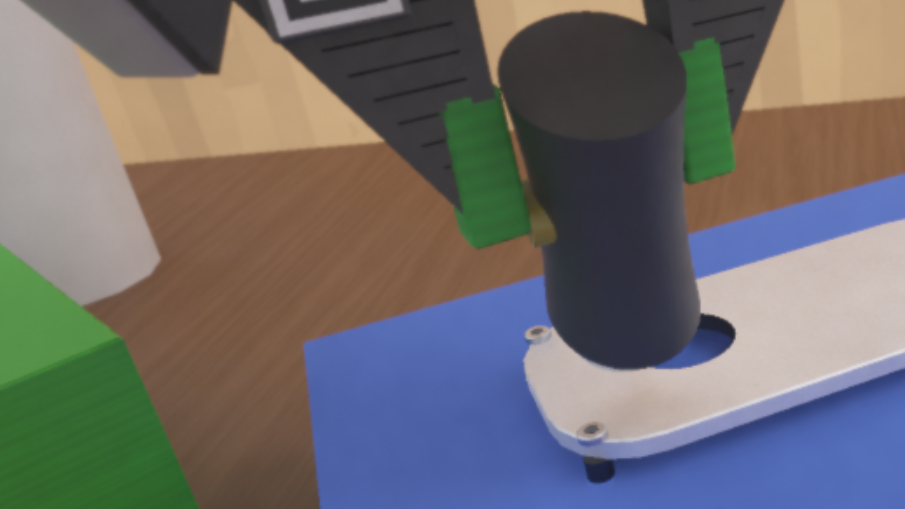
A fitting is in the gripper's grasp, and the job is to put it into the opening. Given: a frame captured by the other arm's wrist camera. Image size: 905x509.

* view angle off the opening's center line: 61°
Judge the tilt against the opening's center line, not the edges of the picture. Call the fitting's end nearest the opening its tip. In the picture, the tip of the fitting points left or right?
left
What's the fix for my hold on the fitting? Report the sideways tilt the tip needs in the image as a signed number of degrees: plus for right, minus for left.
3°
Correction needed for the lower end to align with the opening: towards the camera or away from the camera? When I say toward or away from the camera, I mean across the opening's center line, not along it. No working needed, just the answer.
away
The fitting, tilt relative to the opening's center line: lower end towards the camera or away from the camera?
away
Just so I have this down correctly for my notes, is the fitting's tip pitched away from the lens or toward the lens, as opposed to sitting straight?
Away
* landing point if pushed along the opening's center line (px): [637, 386]
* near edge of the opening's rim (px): [687, 367]
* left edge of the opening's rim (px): [627, 350]
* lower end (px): [627, 329]
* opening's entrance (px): [681, 340]
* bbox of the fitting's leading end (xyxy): [572, 290, 681, 372]
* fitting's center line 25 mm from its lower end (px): [612, 227]
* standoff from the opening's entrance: 12 mm
